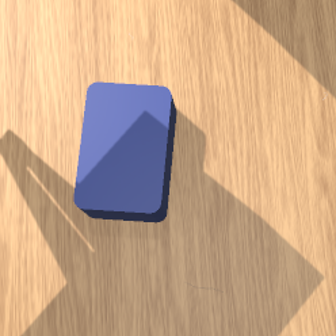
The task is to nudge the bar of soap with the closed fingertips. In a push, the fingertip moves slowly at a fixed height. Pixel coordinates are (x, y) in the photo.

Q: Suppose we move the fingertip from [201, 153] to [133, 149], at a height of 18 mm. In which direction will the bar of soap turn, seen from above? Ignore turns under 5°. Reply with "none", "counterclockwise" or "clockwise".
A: none
